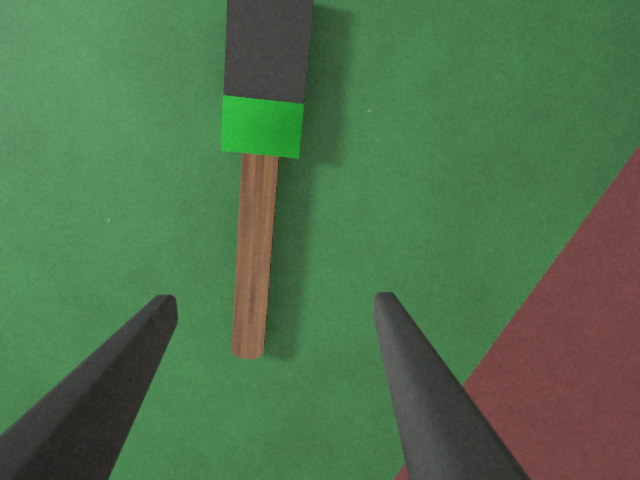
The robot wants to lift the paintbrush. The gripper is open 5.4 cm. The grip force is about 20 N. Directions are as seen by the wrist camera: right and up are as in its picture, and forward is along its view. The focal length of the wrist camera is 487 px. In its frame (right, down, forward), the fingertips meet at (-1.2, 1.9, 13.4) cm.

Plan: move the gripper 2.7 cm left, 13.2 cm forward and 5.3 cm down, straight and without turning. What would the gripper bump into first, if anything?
Nothing

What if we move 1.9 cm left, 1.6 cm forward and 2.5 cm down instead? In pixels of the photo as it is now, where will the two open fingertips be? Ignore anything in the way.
(131, 383) and (307, 380)

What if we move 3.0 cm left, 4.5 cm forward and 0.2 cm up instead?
(129, 287) and (277, 285)
